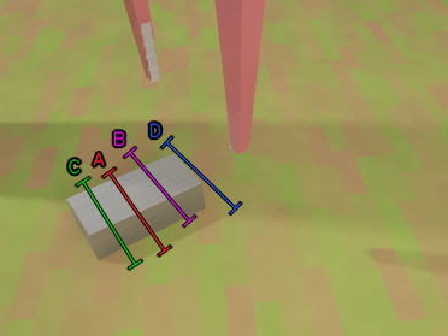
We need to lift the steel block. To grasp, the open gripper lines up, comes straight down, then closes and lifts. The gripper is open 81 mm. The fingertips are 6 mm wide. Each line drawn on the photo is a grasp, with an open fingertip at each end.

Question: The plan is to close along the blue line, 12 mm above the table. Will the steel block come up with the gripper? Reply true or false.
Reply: false
